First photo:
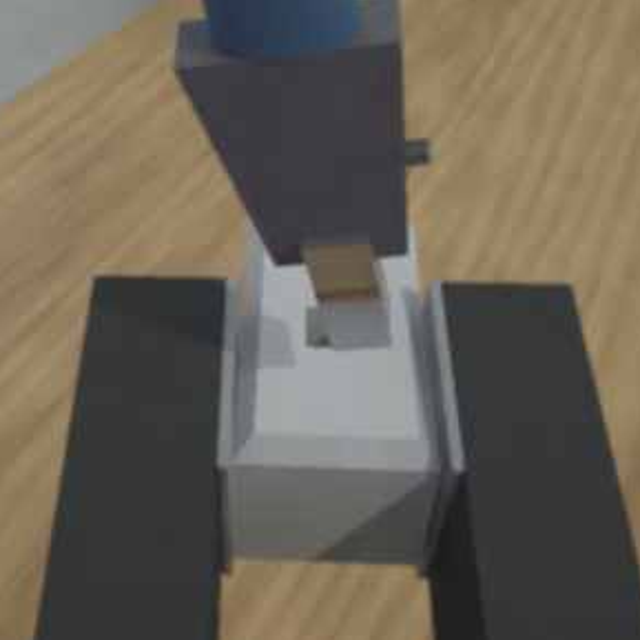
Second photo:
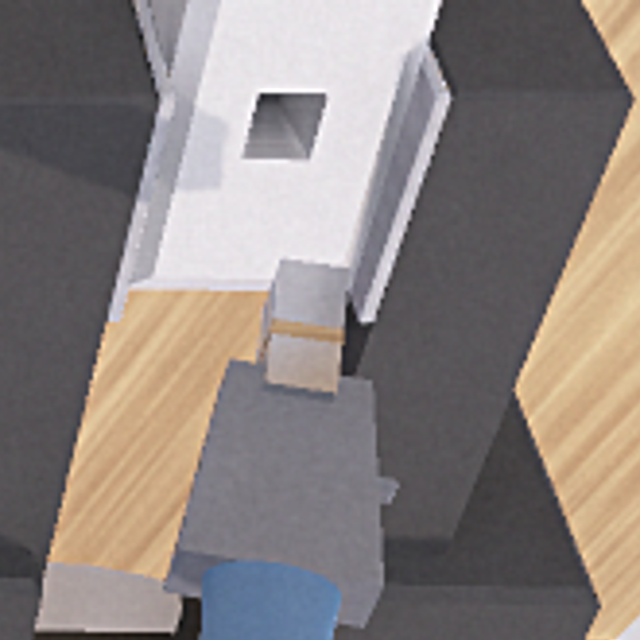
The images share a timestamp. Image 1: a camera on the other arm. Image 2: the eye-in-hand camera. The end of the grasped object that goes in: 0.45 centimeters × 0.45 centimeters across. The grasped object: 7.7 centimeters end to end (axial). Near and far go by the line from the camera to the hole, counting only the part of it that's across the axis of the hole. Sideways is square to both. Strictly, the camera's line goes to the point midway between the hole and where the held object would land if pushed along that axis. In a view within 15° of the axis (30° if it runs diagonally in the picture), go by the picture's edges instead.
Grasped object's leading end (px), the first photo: (361, 324)
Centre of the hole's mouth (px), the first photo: (332, 327)
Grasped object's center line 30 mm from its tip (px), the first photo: (289, 42)
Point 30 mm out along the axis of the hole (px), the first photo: (359, 35)
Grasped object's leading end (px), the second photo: (305, 287)
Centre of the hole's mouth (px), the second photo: (284, 127)
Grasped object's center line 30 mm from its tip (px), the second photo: (271, 578)
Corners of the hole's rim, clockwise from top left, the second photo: (258, 93), (329, 94), (310, 160), (240, 159)
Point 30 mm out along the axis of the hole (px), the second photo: (389, 320)
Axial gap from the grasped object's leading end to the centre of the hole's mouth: 9.1 mm
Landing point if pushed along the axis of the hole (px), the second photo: (278, 232)
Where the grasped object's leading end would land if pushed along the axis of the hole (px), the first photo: (353, 399)
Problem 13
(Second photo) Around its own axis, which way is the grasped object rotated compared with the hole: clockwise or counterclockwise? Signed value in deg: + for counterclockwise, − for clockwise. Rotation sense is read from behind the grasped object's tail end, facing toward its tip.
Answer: -1
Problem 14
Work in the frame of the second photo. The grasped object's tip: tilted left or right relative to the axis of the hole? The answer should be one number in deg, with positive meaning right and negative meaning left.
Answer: 17
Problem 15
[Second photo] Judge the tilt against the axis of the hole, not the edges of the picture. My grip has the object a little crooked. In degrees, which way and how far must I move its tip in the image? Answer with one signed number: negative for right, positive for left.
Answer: 17°
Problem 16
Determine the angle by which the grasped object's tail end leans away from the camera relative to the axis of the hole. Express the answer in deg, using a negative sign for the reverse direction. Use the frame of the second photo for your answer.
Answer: 2
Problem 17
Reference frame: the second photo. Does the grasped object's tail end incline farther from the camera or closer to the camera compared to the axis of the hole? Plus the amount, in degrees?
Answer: Farther, 2°
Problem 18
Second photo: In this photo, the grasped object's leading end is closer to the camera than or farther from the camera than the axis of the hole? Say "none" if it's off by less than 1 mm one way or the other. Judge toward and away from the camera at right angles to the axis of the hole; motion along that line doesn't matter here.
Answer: Farther
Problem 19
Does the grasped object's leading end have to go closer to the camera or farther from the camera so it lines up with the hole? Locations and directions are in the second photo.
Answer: Closer
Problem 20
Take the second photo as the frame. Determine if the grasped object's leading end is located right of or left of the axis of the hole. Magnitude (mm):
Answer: Left, 3.4 mm
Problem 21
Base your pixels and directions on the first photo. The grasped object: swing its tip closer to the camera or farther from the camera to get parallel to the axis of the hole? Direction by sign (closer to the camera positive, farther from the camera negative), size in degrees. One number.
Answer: 13
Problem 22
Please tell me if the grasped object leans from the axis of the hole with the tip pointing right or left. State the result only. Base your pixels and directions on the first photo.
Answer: Right
